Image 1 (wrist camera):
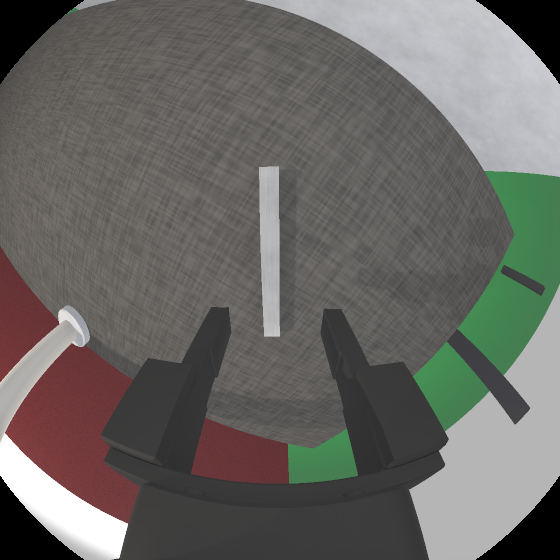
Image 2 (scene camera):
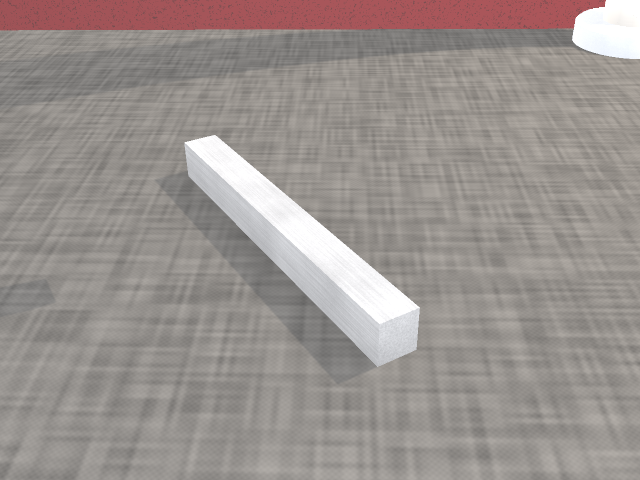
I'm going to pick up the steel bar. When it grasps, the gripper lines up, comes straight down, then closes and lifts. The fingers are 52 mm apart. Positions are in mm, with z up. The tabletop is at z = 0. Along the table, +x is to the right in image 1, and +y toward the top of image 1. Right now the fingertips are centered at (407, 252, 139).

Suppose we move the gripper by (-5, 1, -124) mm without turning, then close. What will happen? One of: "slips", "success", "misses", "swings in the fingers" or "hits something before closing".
success

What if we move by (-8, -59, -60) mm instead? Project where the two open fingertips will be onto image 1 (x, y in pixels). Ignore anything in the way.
(241, 338) and (296, 339)

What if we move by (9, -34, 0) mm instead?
(251, 364) and (330, 363)

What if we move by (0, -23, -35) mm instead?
(242, 320) and (310, 321)

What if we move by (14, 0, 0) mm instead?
(254, 320) and (345, 320)

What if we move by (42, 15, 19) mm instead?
(310, 314) and (407, 311)

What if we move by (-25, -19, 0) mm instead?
(195, 343) and (277, 347)

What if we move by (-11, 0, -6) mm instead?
(213, 314) and (301, 316)

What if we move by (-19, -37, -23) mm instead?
(217, 344) and (286, 347)
